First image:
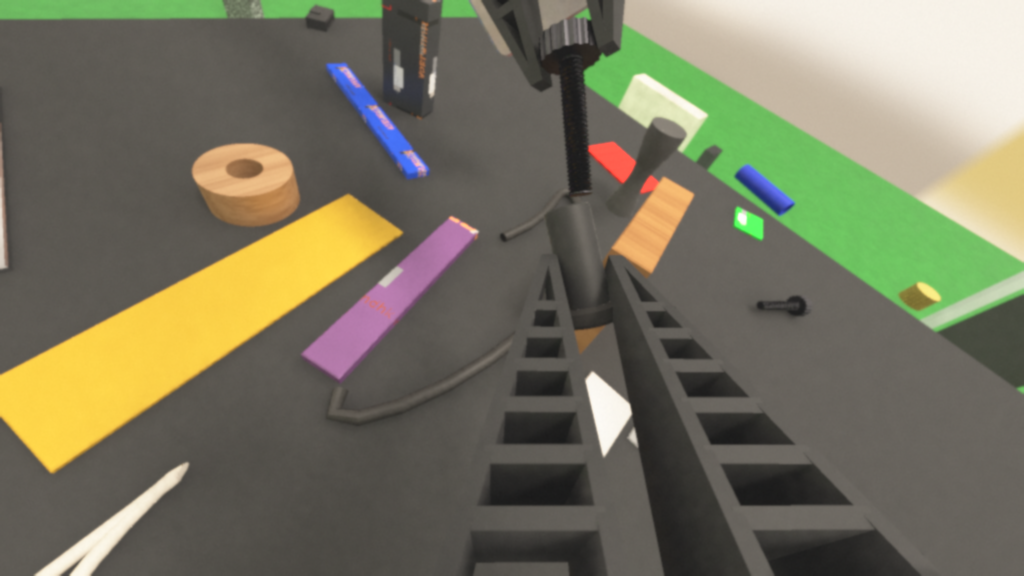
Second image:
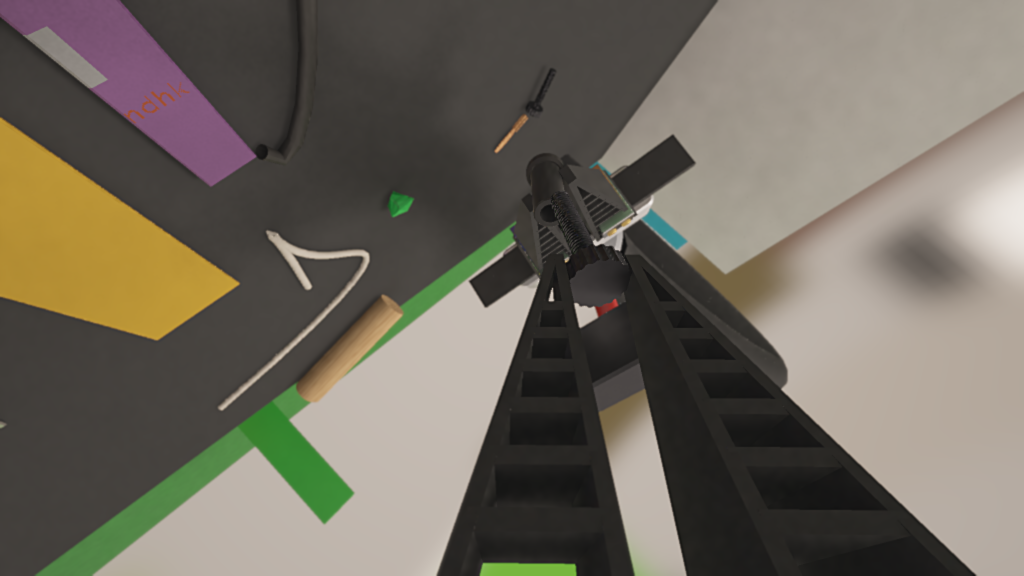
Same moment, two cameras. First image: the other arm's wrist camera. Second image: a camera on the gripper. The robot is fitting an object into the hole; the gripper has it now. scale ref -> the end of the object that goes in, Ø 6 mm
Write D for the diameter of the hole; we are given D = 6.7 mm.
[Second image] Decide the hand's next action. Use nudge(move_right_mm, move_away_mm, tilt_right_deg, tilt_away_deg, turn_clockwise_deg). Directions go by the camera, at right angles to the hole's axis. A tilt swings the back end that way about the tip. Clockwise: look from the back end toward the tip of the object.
nudge(-3.2, 6.3, -8, 1, 0)
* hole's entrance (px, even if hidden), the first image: (566, 208)
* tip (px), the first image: (580, 194)
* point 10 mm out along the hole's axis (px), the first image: (556, 165)
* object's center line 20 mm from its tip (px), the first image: (574, 110)
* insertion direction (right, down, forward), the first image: [0.23, 0.97, 0.04]
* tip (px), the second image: (559, 199)
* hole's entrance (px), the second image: (550, 213)
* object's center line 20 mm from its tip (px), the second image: (578, 239)
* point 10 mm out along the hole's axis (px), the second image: (553, 233)
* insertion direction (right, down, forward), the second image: [0.01, -0.71, 0.70]
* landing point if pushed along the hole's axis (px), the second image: (558, 194)
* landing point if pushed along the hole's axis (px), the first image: (583, 206)
